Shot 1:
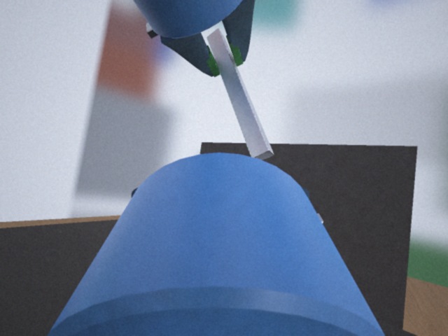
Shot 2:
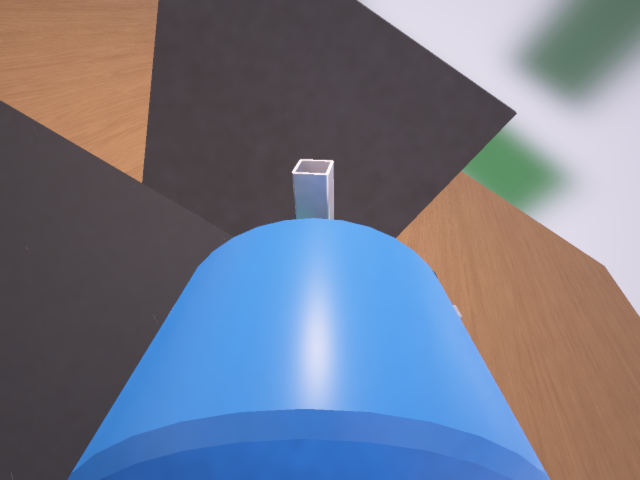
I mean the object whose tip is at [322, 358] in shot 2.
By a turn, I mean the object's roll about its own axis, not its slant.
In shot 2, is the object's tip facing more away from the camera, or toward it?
Away
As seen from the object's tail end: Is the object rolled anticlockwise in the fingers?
No
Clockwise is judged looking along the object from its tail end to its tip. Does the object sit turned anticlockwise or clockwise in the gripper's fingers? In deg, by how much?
11° clockwise
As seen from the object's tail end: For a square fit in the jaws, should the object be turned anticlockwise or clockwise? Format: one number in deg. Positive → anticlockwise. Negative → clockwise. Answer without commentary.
11
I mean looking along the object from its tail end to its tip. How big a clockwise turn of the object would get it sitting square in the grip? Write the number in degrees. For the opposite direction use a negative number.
-11
